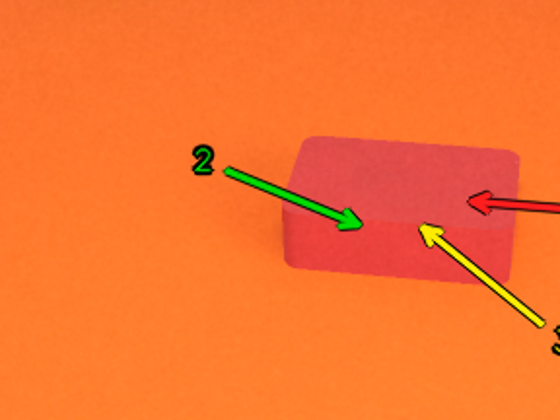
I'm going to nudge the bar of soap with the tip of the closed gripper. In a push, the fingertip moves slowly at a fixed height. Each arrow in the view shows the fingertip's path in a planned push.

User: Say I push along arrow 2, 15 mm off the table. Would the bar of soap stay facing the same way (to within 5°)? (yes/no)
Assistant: no
